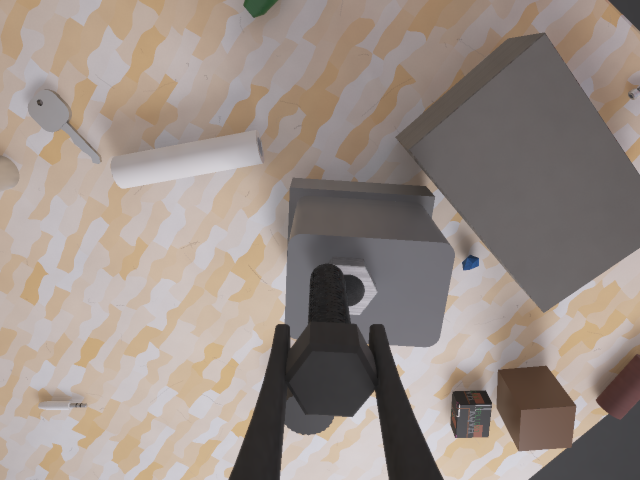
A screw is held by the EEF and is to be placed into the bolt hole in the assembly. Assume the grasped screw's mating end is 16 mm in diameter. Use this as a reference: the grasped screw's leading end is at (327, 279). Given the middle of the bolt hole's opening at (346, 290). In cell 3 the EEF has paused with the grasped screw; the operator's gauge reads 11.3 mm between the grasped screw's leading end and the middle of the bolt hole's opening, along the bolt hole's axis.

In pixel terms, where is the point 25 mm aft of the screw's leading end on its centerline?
(328, 303)
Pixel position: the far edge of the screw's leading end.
(328, 293)
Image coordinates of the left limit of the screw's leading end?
(311, 280)
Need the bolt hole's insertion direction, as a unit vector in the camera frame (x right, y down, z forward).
[0.02, -0.37, 0.93]
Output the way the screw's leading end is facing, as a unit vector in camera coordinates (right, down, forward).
[0.00, -0.33, 0.94]
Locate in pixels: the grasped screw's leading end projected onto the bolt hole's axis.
(347, 301)
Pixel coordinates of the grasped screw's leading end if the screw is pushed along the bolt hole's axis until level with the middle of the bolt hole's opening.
(327, 269)
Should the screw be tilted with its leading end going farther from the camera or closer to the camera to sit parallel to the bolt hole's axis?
closer
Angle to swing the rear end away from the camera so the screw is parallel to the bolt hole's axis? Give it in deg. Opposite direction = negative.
2
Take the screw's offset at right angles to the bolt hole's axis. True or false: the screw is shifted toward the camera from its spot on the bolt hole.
True
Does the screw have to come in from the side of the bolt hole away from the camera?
No
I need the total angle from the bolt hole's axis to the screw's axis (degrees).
2
